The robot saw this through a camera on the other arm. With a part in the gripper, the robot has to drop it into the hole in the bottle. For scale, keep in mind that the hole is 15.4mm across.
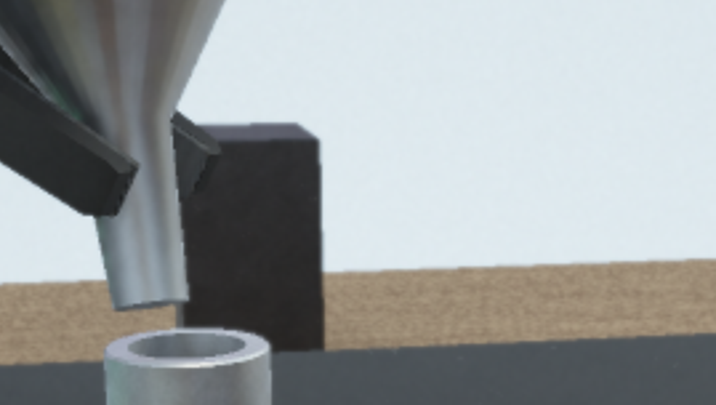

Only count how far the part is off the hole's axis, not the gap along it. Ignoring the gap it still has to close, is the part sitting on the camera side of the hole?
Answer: Yes
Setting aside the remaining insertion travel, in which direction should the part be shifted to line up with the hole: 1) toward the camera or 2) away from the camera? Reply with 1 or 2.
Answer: 2
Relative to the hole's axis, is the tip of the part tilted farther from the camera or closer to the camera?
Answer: closer
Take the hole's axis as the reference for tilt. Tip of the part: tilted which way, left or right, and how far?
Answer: 6° to the right
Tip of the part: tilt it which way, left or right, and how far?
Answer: 6° to the left
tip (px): [150, 305]
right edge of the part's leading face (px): [188, 300]
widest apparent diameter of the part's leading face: 76 px
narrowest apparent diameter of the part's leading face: 7 px
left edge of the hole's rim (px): [127, 347]
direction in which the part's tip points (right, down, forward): [0.15, 0.99, 0.04]
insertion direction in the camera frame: [0.00, 0.96, 0.30]
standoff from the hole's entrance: 6.0 mm
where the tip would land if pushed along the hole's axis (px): [153, 351]
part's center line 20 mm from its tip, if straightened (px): [142, 146]
